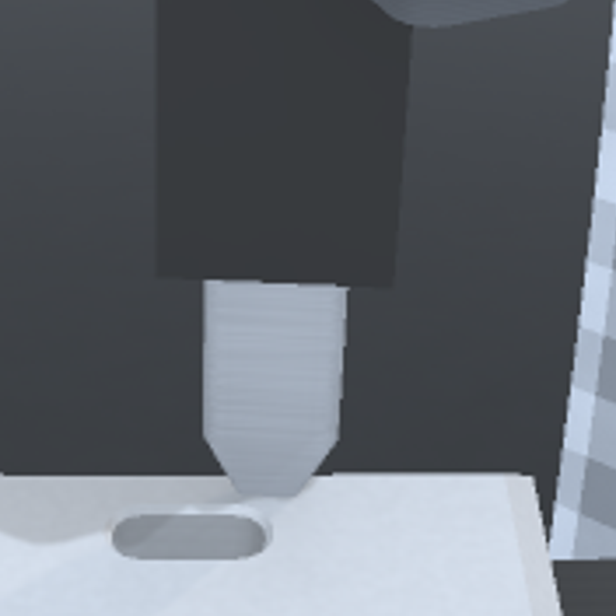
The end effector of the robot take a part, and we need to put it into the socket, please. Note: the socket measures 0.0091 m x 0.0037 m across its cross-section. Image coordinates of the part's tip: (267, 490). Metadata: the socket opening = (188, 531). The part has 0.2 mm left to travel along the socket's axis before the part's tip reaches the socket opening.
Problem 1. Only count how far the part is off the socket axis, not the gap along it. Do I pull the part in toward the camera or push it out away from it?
Pull it in toward the camera, 4 mm.
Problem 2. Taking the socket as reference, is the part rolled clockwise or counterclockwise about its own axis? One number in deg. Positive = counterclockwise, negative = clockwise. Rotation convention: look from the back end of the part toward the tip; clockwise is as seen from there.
-5
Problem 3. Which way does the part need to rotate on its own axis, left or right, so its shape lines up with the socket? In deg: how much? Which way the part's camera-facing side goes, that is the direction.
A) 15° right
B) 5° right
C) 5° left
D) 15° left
B
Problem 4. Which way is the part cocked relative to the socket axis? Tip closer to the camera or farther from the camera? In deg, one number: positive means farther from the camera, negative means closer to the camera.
-6
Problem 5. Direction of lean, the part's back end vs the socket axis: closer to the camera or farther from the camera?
Farther
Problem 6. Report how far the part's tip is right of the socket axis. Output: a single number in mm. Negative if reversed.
5
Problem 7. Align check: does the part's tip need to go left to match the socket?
Yes
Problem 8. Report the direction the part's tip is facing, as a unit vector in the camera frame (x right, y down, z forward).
[0.00, 0.84, 0.54]
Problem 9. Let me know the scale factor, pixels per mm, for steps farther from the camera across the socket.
11.9
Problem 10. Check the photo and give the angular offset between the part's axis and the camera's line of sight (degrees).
53°
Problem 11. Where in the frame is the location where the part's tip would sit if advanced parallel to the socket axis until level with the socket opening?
(267, 492)
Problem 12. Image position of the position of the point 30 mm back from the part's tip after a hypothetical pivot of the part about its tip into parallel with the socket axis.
(287, 50)
